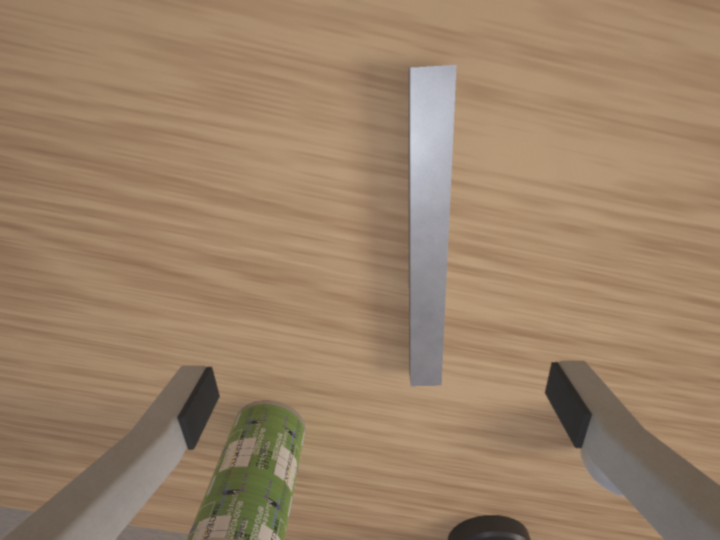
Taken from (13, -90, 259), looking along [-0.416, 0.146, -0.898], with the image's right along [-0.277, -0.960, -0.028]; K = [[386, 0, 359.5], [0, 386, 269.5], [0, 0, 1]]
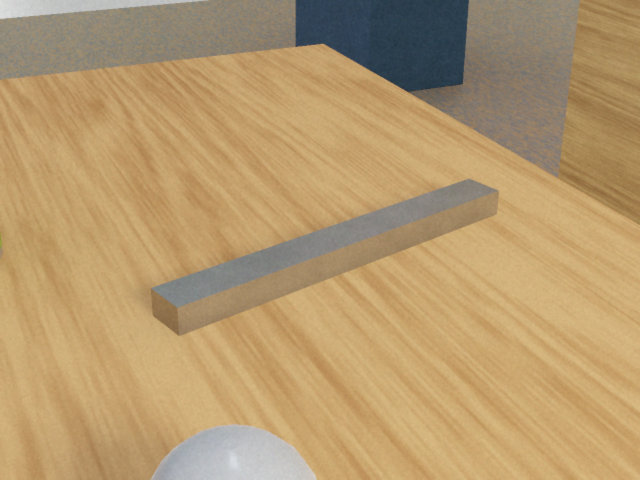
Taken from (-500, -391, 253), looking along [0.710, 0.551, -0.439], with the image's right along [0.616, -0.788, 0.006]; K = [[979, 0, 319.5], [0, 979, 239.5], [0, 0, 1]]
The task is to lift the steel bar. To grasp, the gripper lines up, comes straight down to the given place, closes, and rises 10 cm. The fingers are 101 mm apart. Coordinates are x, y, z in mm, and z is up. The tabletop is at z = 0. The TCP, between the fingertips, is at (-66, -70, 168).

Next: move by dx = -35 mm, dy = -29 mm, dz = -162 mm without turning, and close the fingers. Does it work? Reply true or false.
true
